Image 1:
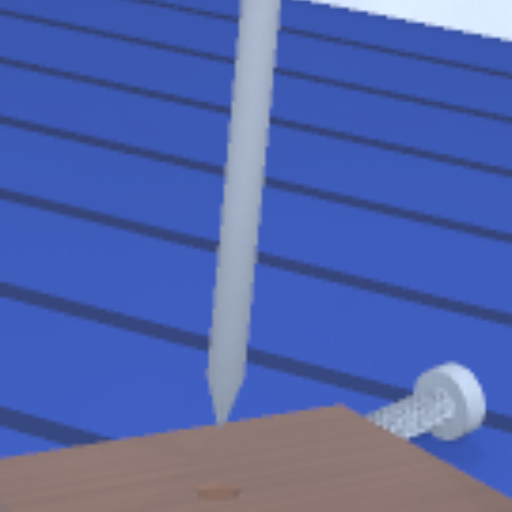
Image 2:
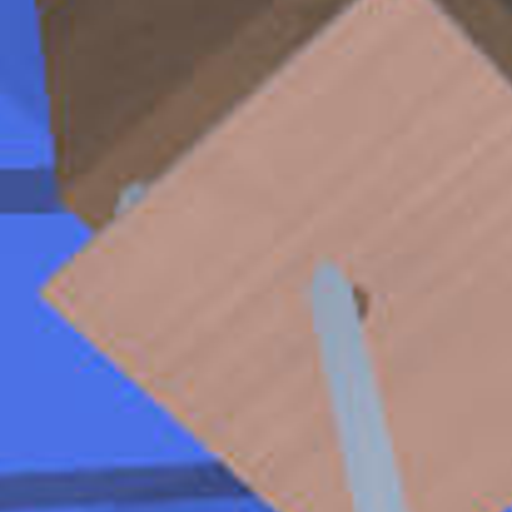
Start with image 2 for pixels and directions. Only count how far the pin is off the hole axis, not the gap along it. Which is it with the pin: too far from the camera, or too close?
Too close to the camera, 6 mm.

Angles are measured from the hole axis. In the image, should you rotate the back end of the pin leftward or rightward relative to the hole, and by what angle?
Leftward, 8°

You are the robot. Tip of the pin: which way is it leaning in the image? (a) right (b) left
b

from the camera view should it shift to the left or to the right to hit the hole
to the right

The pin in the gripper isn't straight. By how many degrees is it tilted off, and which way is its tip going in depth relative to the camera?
5°, tip toward the camera
